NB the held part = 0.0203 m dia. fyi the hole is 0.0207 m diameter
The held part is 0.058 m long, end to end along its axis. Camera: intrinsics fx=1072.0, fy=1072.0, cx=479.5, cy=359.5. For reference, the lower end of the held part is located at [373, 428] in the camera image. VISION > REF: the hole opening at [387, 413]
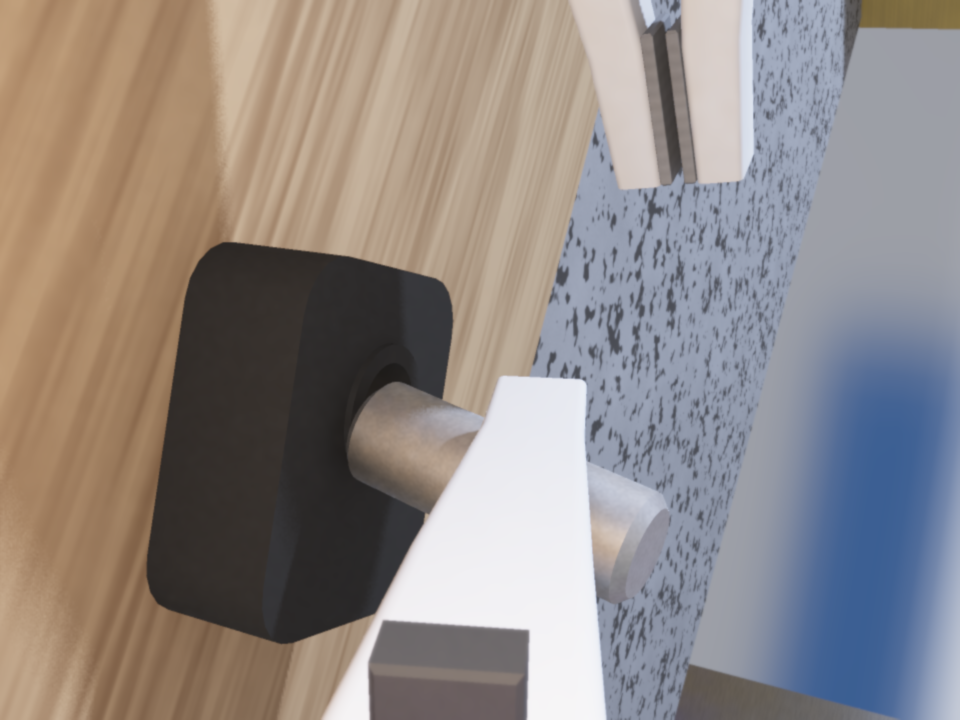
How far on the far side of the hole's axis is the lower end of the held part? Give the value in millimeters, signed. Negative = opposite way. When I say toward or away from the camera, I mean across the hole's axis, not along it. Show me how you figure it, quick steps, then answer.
Tip at [373, 428], hole at [387, 413]
Gap along the axis ≈ 2.7 mm
Pushed straight in, it lands at [361, 425]
Its miss has a component of 23.3 px towards the camera
Scale that way ≈ 2.46 px/mm
Offset = 23.3 / 2.46 = 9.5 mm
So: -9.5

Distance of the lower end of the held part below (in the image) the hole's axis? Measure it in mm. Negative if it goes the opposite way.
3.3

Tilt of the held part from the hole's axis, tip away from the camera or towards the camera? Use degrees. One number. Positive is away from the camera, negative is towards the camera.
2

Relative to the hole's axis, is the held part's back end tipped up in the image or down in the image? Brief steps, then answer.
Tip at [373, 428]
50 mm back along its center line: [604, 533]
If it were straight, that would be at [623, 477]
The difference has a component of 58.4 px down in the image
At about 5.85 px/mm, that's 58.4 / 5.85 = 10.0 mm
Its back end leans asin(10.0 / 50) = 12° that way, so its tip points up in the image
So: Down

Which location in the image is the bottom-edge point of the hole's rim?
[377, 464]

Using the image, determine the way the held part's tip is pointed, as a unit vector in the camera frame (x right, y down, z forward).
[-0.84, -0.33, 0.44]

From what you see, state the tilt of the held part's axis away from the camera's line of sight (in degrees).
60

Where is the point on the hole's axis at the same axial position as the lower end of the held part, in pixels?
[399, 416]
